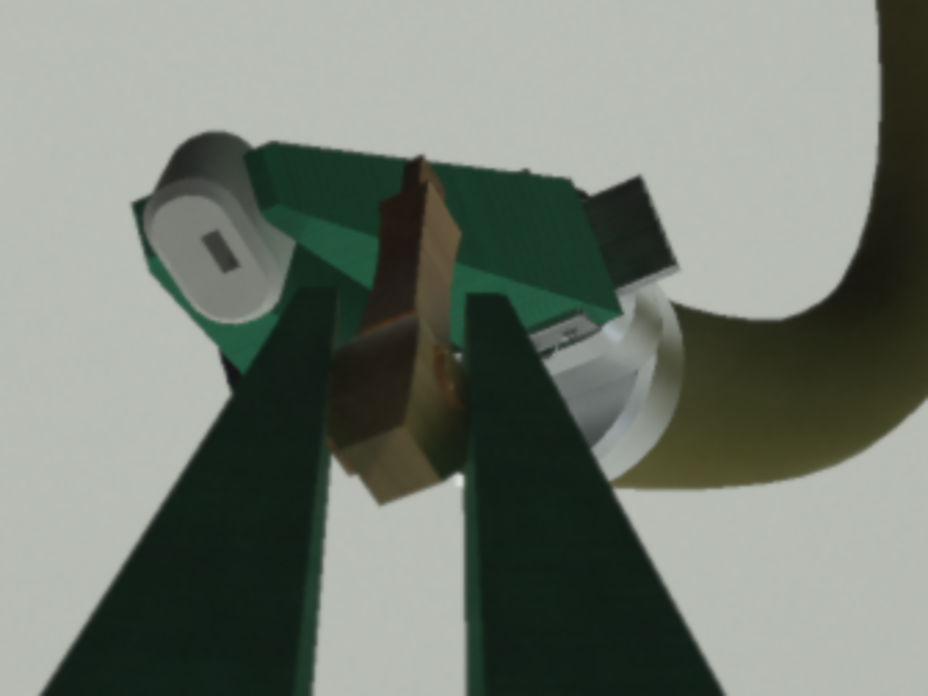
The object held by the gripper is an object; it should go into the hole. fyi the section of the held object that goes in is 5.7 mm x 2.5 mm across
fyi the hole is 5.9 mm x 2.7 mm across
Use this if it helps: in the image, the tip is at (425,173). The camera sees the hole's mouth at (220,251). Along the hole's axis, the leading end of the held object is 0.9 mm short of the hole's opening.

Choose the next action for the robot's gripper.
Shift the object 21.8 mm left and 18.5 mm to the far side. Then guide it straight in.
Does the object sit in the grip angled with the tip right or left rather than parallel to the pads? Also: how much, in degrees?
Right, 3°
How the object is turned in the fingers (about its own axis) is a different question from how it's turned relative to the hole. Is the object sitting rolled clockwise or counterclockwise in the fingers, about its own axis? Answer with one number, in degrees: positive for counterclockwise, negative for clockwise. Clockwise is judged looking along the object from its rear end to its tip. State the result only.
30
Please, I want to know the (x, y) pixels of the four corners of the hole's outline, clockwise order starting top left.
(199,237), (217,229), (241,266), (223,274)
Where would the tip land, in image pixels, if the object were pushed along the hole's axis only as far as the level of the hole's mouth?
(425,170)
